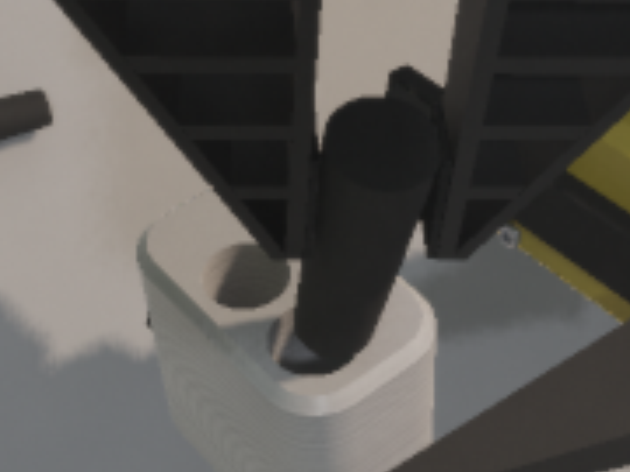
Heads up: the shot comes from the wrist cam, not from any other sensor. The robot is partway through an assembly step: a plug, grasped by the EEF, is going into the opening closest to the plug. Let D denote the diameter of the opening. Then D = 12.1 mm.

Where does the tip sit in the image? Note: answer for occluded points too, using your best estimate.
(333, 322)
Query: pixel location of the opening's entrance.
(313, 338)
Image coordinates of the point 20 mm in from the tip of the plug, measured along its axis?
(357, 236)
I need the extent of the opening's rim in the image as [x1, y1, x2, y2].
[266, 302, 361, 376]
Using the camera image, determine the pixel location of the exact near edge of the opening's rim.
(316, 376)
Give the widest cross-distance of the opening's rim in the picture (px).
94
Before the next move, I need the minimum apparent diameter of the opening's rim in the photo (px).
73
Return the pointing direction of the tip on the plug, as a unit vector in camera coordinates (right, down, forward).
[-0.09, 0.54, 0.84]
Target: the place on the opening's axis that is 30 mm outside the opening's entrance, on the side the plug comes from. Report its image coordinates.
(301, 170)
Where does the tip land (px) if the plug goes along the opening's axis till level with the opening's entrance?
(334, 339)
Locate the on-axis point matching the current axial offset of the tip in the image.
(312, 321)
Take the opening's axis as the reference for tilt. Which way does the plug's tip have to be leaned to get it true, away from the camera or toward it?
Toward
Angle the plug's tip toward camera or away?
toward
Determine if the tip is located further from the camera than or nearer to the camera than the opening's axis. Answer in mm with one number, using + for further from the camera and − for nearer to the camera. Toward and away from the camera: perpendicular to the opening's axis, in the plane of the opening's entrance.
0
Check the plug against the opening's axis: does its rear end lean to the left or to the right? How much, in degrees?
9.1° right
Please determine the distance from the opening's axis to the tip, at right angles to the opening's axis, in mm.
3
